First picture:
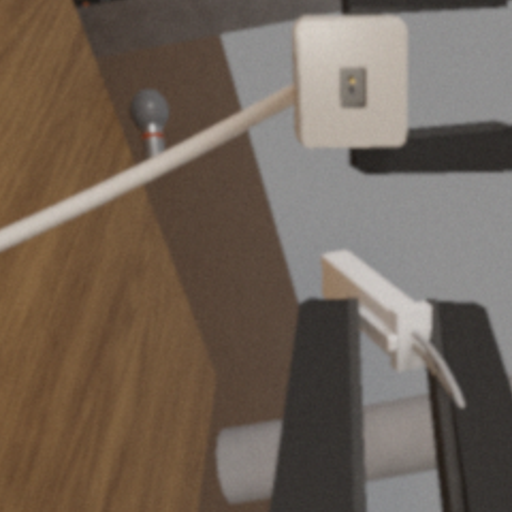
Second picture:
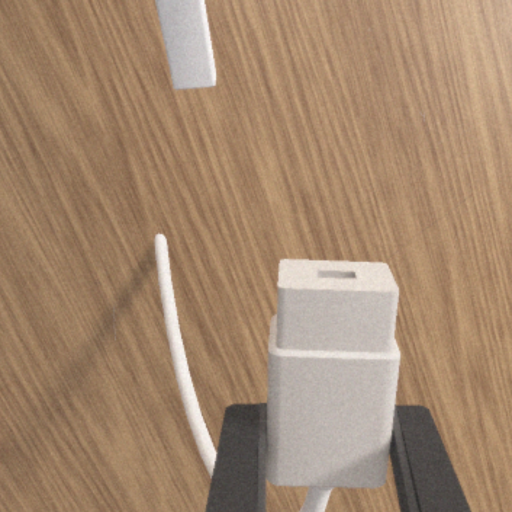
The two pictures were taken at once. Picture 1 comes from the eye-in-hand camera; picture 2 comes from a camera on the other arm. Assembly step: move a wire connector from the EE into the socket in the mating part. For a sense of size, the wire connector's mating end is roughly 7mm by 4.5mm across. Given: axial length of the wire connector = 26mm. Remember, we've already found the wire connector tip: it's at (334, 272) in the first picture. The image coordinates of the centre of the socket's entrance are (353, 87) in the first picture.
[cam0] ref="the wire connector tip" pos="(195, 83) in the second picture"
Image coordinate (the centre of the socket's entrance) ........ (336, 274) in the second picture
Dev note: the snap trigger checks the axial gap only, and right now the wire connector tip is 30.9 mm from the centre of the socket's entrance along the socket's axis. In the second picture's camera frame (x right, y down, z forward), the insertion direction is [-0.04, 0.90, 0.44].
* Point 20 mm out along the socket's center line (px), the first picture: (358, 98)
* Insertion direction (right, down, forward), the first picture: [-0.06, -0.26, 0.96]
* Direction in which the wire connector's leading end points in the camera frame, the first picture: [-0.43, -0.33, 0.84]
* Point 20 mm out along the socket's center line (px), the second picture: (343, 160)
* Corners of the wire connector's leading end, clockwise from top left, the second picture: (176, 79), (216, 75), (215, 87), (173, 91)
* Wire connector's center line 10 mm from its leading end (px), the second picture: (183, 19)
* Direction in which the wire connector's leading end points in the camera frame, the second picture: [0.06, 0.66, 0.75]
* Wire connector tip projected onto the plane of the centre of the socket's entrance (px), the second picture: (200, 262)
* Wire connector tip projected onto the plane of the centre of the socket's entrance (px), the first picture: (330, 227)
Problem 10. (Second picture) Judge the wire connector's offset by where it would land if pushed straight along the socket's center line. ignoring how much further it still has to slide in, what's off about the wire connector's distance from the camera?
it's too far
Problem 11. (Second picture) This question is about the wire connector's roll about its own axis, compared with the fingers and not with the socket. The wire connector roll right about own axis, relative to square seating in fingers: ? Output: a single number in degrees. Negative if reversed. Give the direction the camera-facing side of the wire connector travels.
3.7
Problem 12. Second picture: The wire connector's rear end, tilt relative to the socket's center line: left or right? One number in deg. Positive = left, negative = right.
6.8
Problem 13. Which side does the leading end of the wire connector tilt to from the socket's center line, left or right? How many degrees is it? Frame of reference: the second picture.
Right, 6.8°
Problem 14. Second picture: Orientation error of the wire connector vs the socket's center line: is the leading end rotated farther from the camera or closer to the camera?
Farther
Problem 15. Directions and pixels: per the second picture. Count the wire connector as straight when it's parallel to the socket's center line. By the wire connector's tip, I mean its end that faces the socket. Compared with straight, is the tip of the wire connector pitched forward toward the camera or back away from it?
The tip is pitched back away from the camera.
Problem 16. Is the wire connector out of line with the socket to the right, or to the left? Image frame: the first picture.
left
